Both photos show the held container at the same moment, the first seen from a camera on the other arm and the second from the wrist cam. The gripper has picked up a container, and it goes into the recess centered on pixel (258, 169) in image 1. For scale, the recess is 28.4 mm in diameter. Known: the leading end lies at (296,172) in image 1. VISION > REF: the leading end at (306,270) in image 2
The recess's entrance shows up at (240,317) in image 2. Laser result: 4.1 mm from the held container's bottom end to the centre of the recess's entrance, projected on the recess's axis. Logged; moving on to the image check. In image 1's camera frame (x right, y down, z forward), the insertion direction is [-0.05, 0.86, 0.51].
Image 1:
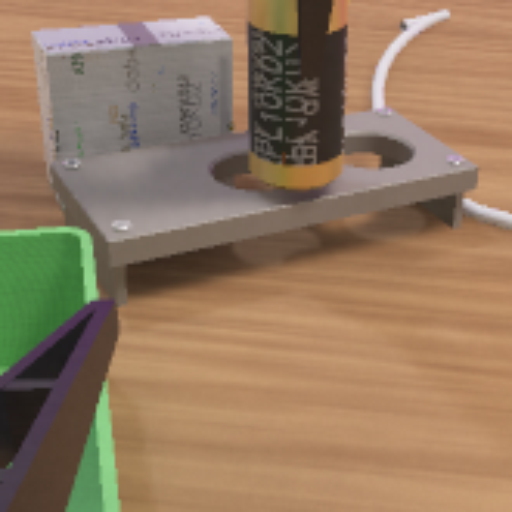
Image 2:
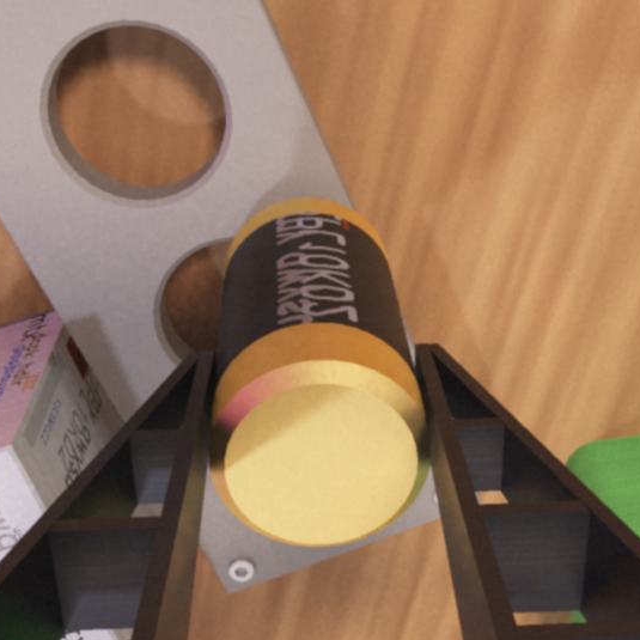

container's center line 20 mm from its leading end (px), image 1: (296,109)
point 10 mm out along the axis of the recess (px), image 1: (258,138)
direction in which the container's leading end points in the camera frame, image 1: [-0.04, 0.85, 0.53]
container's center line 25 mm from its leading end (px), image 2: (312,339)
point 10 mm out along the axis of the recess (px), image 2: (237,343)
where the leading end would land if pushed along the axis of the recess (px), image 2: (306,260)
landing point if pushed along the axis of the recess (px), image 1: (296,185)
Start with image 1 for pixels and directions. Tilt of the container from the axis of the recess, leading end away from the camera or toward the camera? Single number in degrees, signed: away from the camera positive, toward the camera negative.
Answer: 1
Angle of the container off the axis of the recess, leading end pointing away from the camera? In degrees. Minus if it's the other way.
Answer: 1
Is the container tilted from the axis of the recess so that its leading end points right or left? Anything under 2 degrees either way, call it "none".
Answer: none
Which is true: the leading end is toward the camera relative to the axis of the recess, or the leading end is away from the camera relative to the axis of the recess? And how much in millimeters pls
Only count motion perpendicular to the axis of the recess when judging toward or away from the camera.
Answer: 11.1 mm toward
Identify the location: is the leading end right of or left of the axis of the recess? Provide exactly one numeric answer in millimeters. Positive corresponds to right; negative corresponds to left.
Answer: 11.3
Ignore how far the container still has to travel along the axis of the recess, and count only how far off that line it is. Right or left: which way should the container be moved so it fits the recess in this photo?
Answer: left
